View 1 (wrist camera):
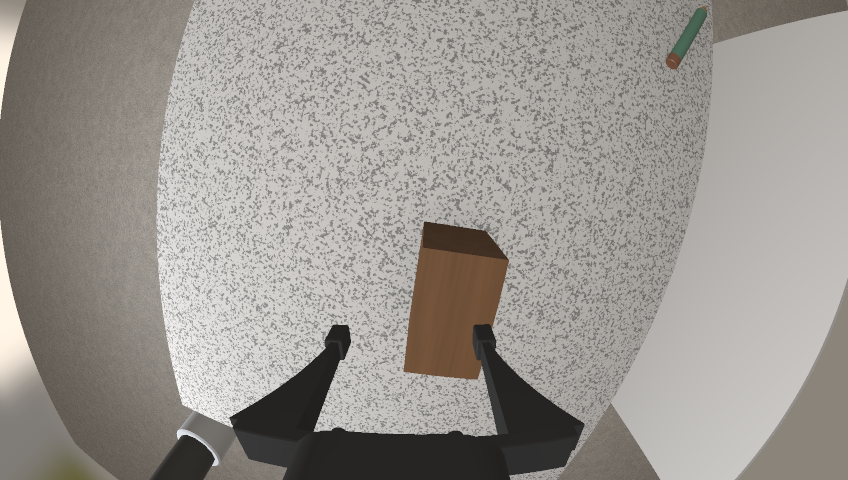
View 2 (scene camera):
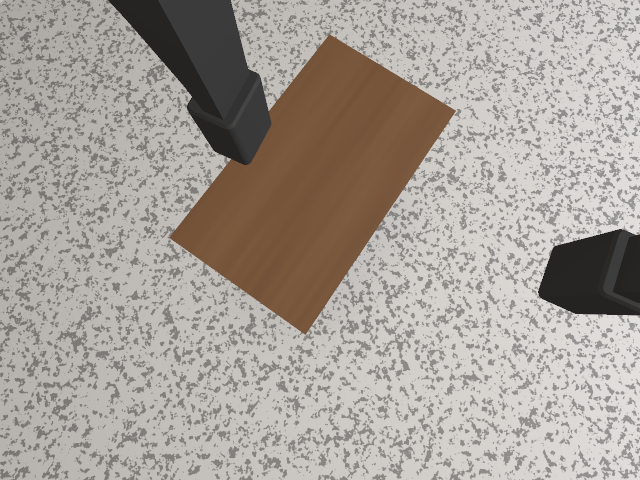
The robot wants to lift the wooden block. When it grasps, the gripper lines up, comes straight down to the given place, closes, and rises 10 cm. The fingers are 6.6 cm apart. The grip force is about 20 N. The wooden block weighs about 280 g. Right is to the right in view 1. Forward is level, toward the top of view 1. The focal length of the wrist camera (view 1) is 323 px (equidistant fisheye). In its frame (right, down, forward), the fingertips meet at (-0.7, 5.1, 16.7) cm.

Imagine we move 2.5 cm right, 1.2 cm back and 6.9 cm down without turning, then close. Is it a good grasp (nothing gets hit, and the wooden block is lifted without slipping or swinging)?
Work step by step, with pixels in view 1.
Open fingertips: (404, 302) and (492, 300)
Their height above the table: 6.2 cm
Way in: clear.
The fingers overlap it by 2.5 cm from their tips.
Width at the pads: 5.8 cm
Once gripped, the pads press on it about 10° from head-on.
Weight: about 280 g
Center of mass: (449, 295), 0.3 cm horizontally from the middle of where it's gripped
The pads can hold that.
Answer: Yes

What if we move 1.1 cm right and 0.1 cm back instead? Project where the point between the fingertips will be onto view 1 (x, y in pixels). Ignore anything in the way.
(430, 337)

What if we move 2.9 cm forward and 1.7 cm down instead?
(411, 272)
